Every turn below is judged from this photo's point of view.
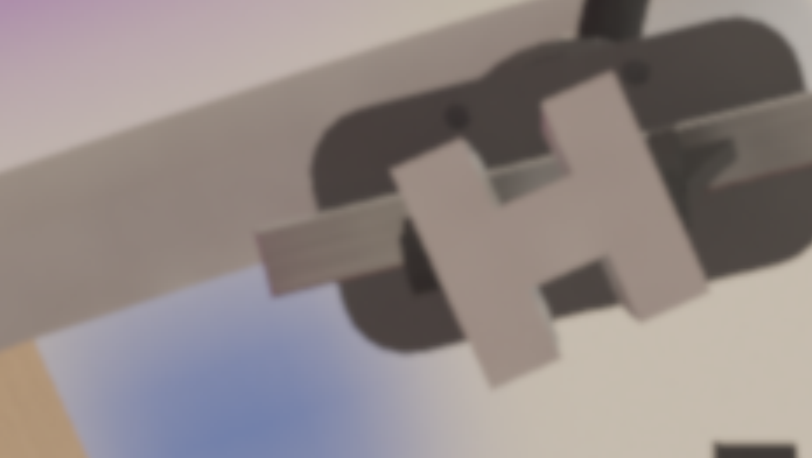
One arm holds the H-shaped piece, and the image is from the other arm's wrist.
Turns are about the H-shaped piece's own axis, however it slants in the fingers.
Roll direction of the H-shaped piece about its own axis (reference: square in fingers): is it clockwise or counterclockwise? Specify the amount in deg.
counterclockwise, 10.3 degrees
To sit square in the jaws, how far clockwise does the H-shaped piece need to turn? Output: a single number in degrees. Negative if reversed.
10.3
